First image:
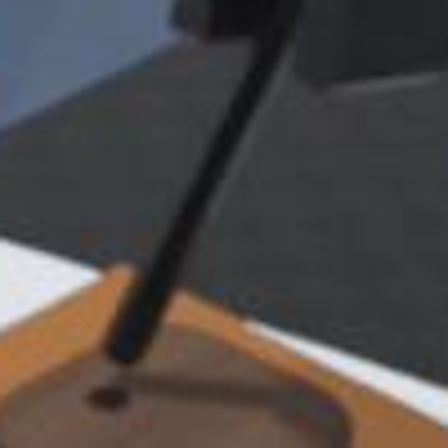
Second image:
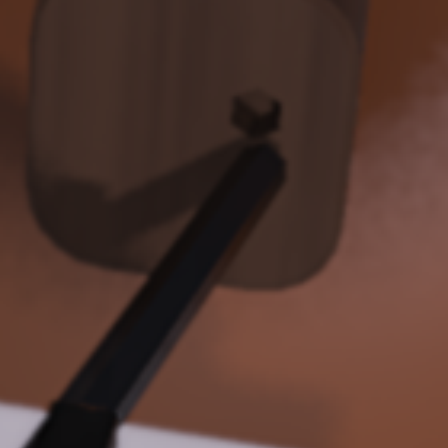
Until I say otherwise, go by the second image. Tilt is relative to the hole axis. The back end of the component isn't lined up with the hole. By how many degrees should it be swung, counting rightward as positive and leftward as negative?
+13°
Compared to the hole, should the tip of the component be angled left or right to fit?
Left.
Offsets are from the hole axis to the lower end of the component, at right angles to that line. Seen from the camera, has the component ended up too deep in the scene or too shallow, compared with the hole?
Too deep
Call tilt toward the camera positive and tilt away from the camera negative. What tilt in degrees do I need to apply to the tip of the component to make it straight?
-15°
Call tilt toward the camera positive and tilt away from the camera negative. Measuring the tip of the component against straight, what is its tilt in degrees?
+15°
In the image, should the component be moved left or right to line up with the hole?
Left
